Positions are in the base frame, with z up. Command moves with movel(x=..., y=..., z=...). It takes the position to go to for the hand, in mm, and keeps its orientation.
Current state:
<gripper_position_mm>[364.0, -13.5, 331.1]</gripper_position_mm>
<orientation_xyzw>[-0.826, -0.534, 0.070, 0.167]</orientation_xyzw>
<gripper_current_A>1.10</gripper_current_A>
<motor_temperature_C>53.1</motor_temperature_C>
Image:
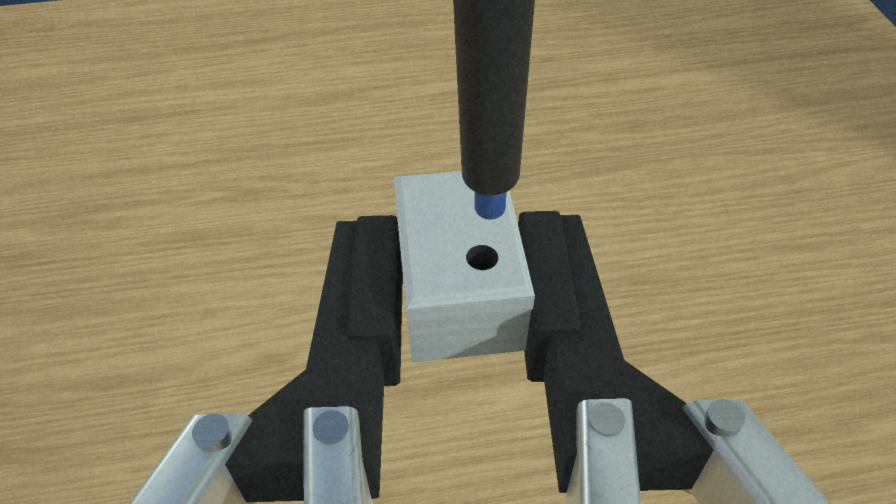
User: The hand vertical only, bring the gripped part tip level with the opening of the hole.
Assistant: movel(x=364.0, y=-13.5, z=321.4)
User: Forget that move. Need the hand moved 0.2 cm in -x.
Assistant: movel(x=362.0, y=-13.5, z=331.1)
